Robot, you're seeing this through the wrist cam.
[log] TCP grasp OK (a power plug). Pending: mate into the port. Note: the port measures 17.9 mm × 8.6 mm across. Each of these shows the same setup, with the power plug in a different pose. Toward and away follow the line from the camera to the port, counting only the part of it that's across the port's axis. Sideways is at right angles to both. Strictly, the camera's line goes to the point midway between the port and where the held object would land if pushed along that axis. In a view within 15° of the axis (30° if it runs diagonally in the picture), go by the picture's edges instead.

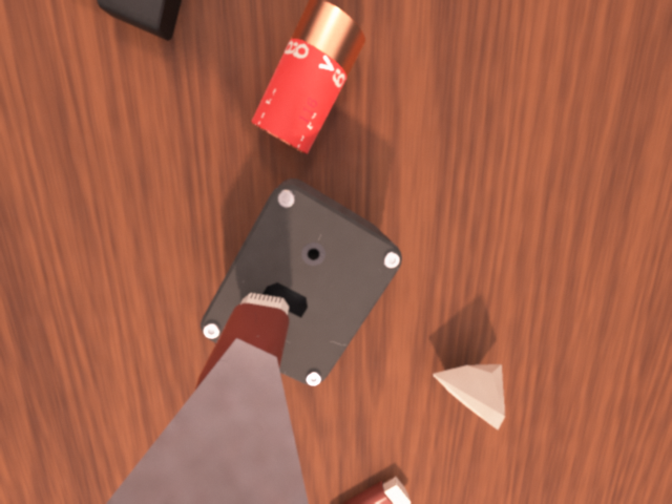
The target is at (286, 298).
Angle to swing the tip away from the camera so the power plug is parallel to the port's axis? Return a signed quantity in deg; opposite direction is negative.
8
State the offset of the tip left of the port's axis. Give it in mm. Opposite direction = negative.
7.2

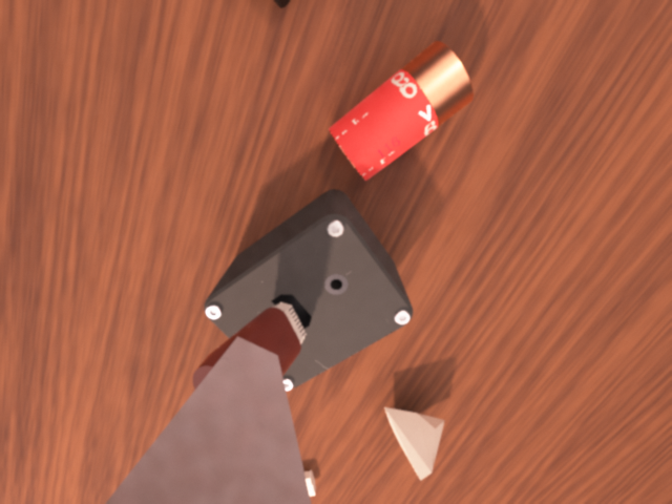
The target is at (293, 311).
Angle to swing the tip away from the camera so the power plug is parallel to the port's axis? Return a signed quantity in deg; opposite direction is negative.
-8
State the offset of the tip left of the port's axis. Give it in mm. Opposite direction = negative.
0.5

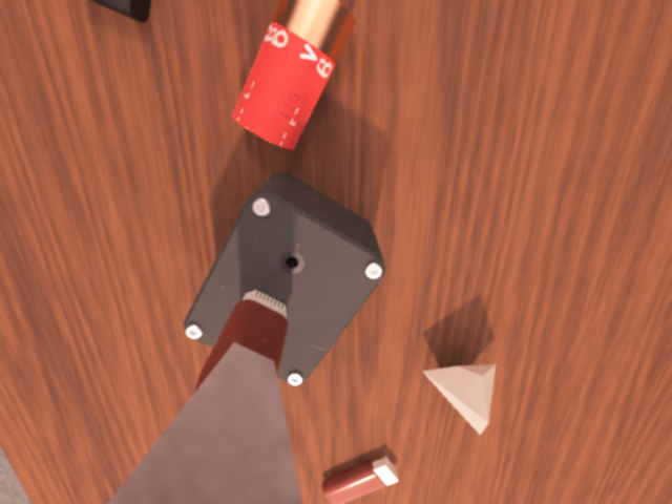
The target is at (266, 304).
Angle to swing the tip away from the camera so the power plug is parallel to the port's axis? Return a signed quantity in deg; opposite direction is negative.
0
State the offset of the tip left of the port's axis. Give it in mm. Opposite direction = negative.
0.0

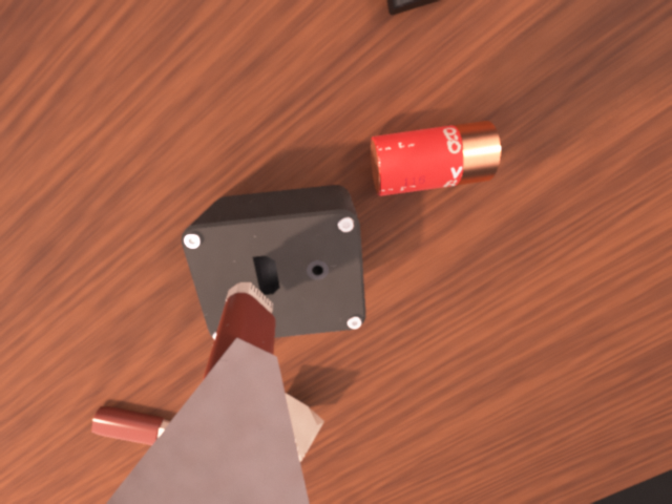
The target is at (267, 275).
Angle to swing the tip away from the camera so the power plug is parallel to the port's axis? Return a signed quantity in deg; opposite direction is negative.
1
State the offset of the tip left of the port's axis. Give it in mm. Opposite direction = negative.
2.2

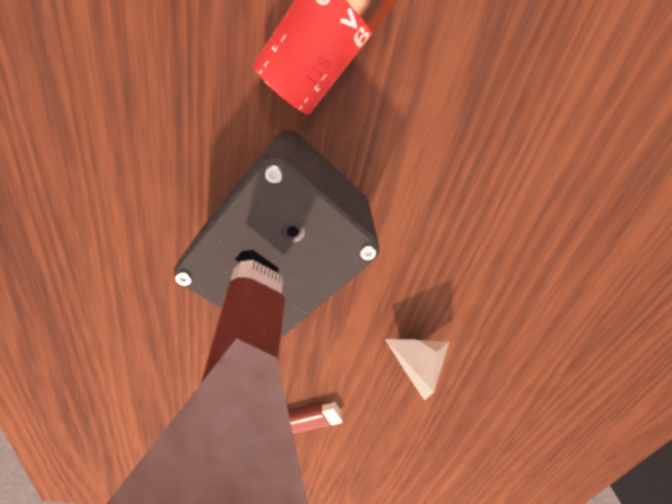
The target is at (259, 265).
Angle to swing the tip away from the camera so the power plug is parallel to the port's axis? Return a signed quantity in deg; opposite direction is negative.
11
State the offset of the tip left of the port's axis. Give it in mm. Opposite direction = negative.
-1.6

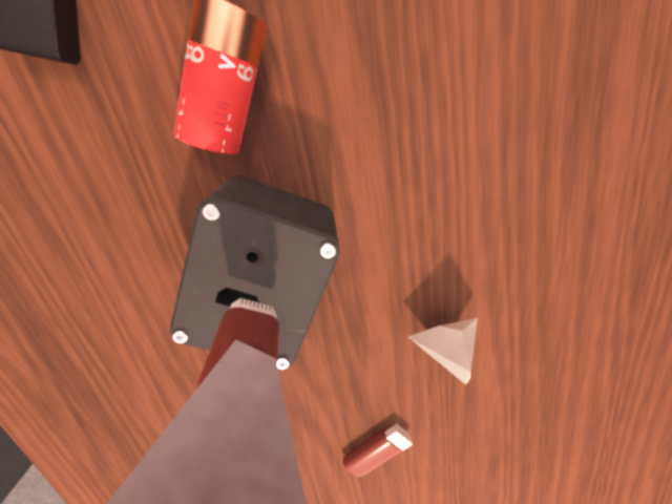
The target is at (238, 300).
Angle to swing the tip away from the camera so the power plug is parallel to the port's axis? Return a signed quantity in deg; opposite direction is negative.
-6
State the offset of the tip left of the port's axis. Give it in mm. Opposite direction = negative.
-6.9

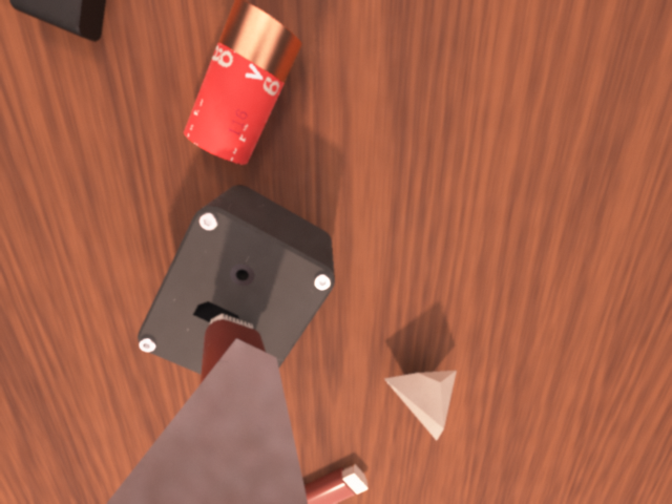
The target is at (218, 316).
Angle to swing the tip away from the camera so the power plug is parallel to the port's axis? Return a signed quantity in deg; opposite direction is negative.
-18
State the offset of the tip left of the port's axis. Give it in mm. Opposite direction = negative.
-6.7

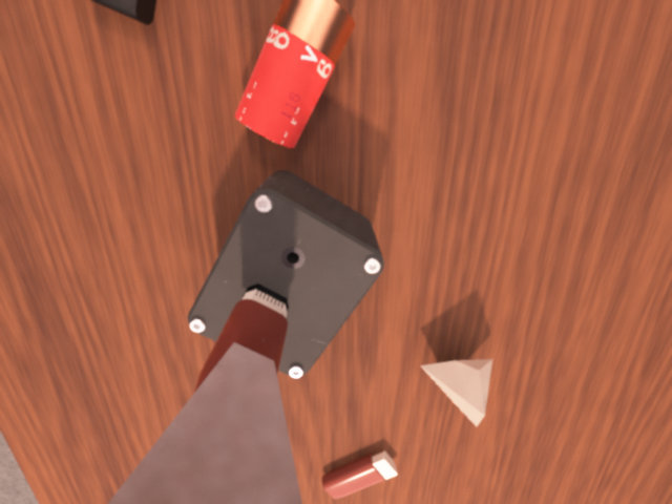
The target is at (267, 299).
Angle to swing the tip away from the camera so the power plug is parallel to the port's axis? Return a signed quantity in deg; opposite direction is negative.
0
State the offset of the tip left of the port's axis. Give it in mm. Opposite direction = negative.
0.0
